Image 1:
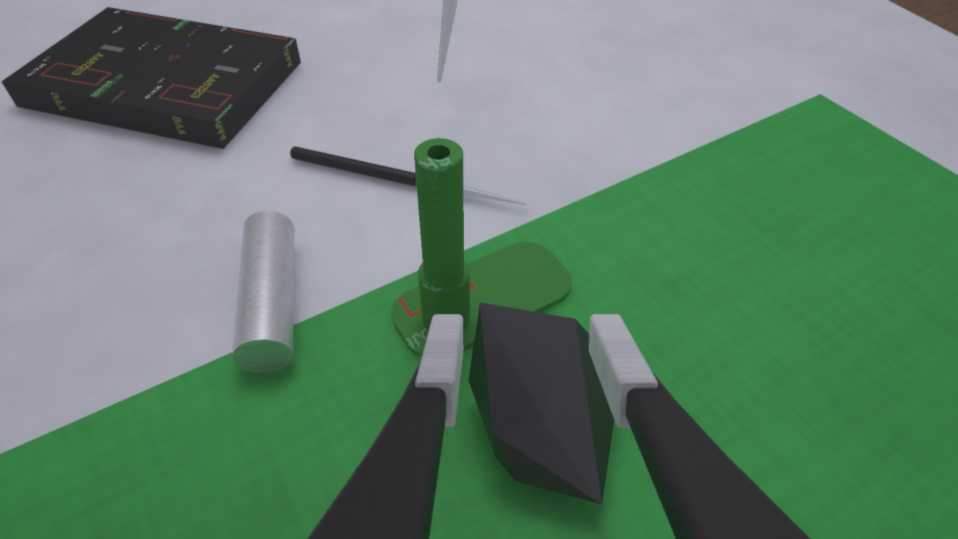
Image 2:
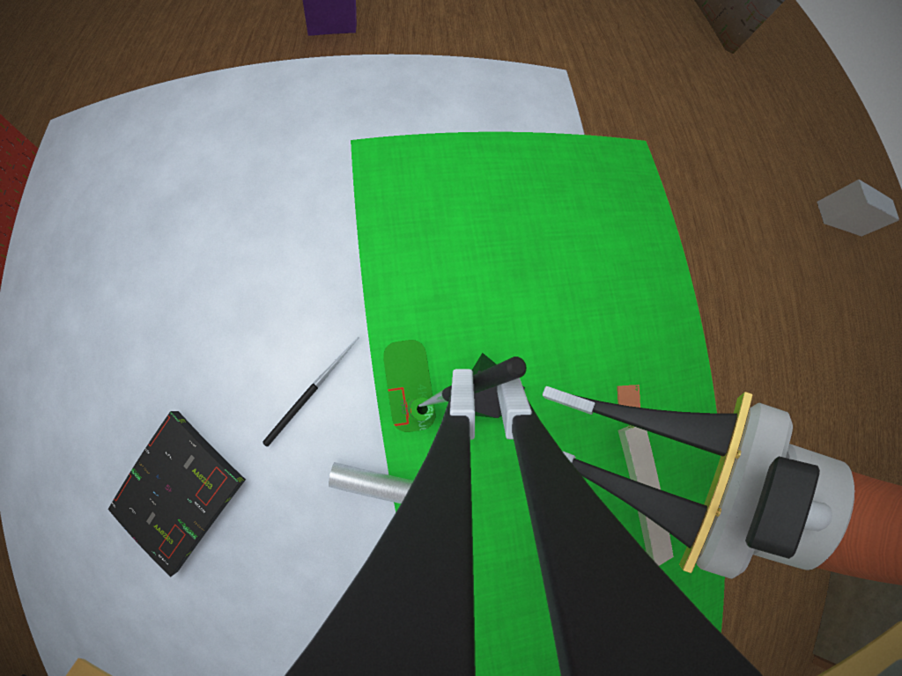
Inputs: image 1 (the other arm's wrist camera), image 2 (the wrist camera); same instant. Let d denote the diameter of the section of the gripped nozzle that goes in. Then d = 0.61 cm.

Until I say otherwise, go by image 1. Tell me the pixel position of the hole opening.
(438, 152)

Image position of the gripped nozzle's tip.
(439, 80)

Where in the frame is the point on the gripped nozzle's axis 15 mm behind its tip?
(445, 33)

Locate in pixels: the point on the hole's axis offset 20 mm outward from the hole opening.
(435, 92)

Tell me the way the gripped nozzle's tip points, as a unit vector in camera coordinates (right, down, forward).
[-0.16, 0.56, 0.81]

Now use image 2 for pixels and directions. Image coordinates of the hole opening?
(422, 409)

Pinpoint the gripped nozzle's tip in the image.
(419, 405)

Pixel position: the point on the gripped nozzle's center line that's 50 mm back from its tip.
(446, 395)

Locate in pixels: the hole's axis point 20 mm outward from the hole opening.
(424, 409)

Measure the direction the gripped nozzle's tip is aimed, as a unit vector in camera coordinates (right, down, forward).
[-0.32, 0.24, 0.92]

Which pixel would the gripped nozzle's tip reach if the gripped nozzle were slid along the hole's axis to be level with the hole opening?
(417, 405)

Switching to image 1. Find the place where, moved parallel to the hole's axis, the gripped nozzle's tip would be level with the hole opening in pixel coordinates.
(441, 144)

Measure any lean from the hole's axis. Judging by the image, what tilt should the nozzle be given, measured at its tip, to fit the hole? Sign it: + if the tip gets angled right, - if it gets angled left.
8°

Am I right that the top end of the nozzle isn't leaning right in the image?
No

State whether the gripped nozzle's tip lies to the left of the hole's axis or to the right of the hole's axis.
Right

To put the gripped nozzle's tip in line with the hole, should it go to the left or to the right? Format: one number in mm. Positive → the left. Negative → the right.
1.0

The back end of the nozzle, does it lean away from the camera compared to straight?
No

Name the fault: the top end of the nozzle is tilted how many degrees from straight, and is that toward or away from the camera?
8 degrees toward the camera

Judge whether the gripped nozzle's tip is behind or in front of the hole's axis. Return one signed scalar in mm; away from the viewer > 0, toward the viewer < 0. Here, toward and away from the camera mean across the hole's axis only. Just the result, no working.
3.4

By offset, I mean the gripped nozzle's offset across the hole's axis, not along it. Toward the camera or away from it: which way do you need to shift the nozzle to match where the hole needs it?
Toward

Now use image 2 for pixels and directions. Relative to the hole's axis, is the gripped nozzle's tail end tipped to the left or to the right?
Right

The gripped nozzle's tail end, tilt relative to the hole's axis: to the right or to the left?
Right

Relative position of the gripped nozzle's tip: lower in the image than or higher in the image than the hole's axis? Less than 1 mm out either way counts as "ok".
Higher

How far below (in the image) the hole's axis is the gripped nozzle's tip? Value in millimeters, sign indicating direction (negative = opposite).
-2.0
